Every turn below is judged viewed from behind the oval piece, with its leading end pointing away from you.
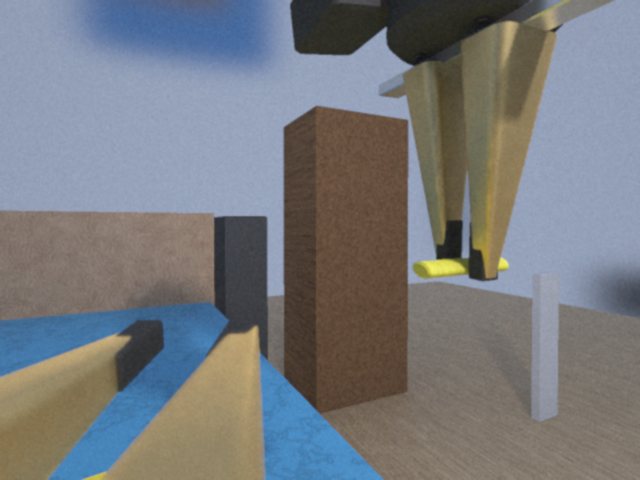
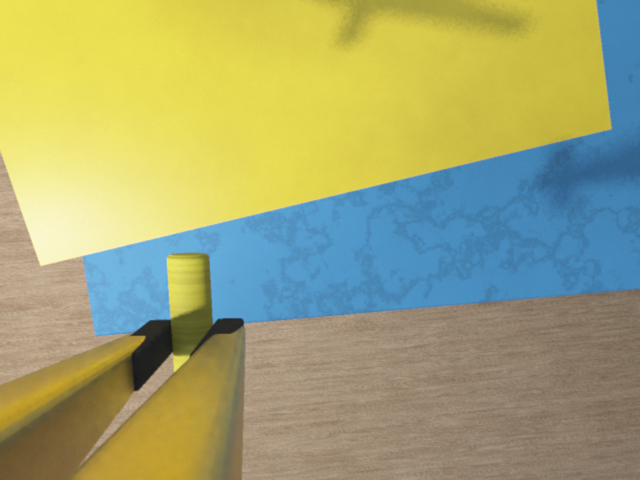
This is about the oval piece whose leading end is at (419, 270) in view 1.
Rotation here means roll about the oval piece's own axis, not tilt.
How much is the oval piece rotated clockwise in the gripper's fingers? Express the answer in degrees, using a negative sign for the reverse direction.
-6

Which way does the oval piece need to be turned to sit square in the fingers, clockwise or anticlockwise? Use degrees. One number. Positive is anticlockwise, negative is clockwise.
-6
